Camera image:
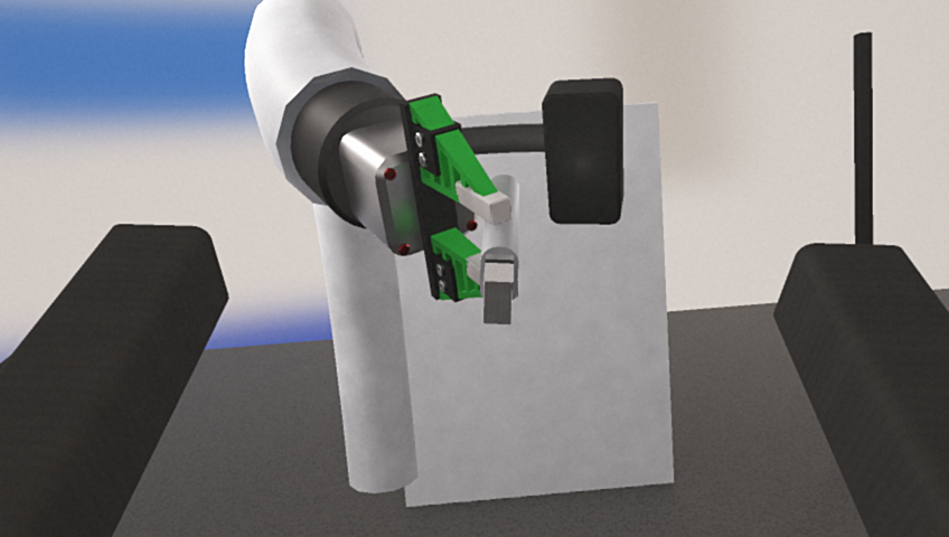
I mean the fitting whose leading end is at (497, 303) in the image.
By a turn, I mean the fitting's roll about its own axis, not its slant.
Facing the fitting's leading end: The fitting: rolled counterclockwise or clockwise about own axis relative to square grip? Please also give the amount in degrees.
clockwise, 7.1 degrees
